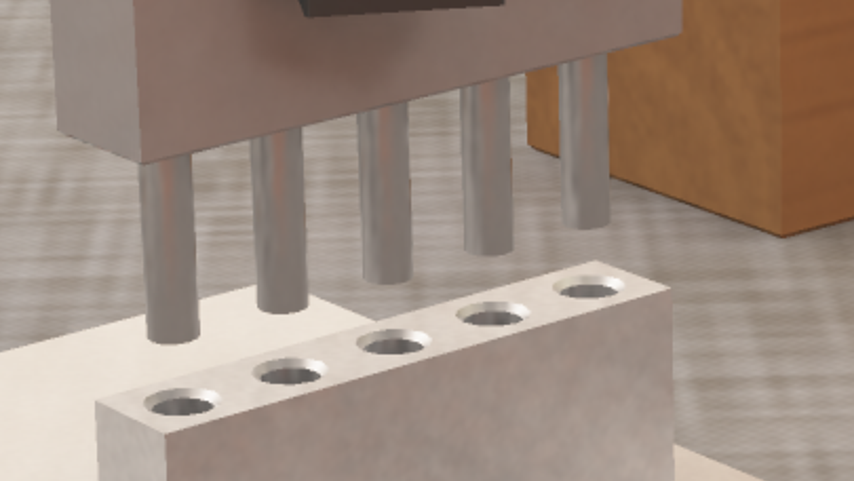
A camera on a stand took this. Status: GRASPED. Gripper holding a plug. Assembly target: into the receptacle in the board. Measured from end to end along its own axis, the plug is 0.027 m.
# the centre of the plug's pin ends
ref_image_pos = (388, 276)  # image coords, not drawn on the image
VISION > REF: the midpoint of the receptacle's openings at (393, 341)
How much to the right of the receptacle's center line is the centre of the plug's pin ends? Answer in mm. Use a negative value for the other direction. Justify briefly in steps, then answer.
Bottom at (388, 276), receptacle at (393, 341)
Gap along the axis ≈ 5.1 mm
Pushed straight in, it lands at (390, 354)
Its miss has a component of 3.3 px to the left
Scale that way ≈ 15.99 px/mm
Offset = 3.3 / 15.99 = 0.2 mm
Answer: -0.2
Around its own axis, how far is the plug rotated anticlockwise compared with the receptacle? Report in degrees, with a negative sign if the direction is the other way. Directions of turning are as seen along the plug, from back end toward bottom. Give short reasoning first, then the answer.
Across its bottom, its midline runs from (152, 341) to (603, 217)
Matched to the receptacle, that would run from (152, 341) to (603, 217)
So it's rolled about 0°
Answer: 0
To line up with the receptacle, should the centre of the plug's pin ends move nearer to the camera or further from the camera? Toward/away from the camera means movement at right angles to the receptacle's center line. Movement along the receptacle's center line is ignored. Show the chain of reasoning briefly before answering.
Bottom at (388, 276), receptacle at (393, 341)
Gap along the axis ≈ 5.1 mm
Pushed straight in, it lands at (390, 354)
Its miss has a component of 12.0 px nearer to the camera
Scale that way ≈ 5.39 px/mm
Offset = 12.0 / 5.39 = 2.2 mm
Answer: Further
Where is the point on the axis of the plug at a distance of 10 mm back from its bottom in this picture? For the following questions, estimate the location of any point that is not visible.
(382, 121)
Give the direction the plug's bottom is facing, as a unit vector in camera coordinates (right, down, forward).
[0.03, 0.97, 0.24]
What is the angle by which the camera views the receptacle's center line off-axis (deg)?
71
